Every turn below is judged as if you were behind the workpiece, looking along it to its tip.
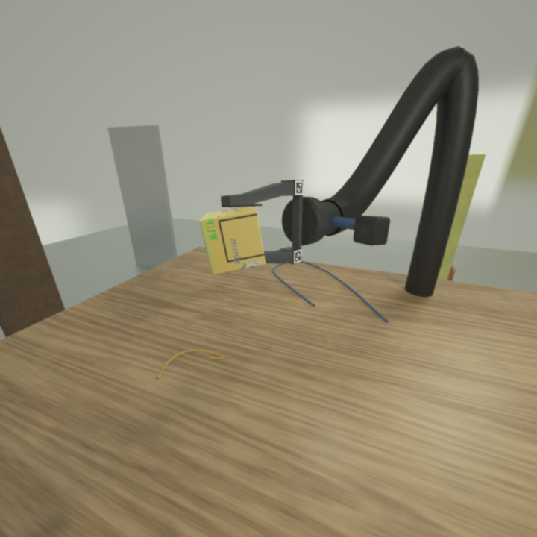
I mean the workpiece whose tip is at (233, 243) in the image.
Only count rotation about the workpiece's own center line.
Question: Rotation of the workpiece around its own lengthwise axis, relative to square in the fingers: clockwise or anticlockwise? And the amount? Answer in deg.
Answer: Clockwise, 9°
